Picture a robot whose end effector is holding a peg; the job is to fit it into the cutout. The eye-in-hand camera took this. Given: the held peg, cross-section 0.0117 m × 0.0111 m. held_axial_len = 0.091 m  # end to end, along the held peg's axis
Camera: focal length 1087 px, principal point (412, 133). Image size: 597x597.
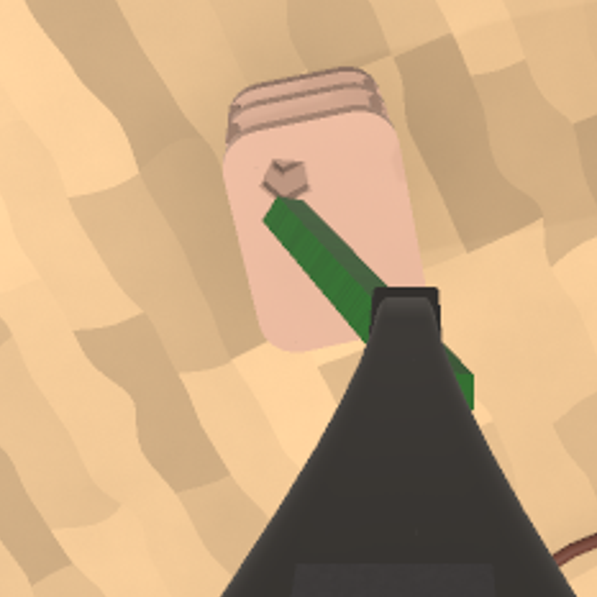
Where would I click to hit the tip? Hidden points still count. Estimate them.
(285, 216)
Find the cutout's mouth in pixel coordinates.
(286, 181)
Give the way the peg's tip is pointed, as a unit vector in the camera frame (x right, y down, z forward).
[-0.42, -0.29, 0.86]
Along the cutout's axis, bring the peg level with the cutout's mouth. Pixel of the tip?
(284, 190)
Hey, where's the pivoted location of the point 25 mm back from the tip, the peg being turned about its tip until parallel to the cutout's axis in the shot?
(287, 257)
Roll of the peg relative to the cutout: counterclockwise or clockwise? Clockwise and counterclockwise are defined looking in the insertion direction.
Clockwise
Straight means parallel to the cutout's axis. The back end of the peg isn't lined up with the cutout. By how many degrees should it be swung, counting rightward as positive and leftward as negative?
-17°
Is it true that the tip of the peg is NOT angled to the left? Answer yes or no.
no
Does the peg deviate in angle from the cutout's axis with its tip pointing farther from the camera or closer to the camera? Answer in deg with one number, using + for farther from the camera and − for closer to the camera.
-1
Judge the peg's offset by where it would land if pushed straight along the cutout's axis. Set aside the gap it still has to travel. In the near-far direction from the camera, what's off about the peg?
It's too far from the camera.
